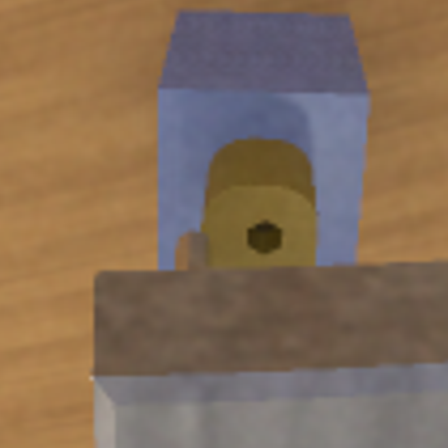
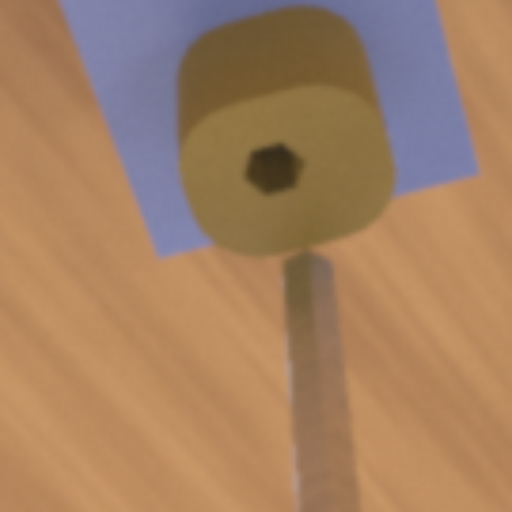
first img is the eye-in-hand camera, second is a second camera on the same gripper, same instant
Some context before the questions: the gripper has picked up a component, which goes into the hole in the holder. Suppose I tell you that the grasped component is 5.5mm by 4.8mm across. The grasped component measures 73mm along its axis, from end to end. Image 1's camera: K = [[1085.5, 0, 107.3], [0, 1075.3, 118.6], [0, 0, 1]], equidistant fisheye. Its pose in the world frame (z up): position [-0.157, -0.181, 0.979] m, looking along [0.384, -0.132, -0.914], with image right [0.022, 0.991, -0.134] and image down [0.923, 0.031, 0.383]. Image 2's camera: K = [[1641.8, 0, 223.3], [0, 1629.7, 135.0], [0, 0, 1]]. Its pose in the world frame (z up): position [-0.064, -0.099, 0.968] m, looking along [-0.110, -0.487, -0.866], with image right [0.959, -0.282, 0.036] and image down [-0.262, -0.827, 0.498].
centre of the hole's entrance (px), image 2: (274, 169)
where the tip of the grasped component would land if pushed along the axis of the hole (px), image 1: (195, 236)
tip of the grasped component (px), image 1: (194, 244)
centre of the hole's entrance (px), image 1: (265, 237)

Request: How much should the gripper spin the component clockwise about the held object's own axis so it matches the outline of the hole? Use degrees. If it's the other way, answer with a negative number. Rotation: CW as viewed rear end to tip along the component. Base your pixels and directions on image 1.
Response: 12

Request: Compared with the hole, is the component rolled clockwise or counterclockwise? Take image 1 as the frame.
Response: counterclockwise
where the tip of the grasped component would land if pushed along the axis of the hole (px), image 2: (304, 256)
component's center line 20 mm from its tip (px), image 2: (317, 395)
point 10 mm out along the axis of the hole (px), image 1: (264, 271)
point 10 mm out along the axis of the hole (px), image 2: (281, 226)
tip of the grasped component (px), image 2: (306, 270)

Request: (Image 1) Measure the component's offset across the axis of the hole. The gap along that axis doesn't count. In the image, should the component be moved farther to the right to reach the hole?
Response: Yes

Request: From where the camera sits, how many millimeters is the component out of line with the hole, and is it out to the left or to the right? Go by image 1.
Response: 11 mm, to the left
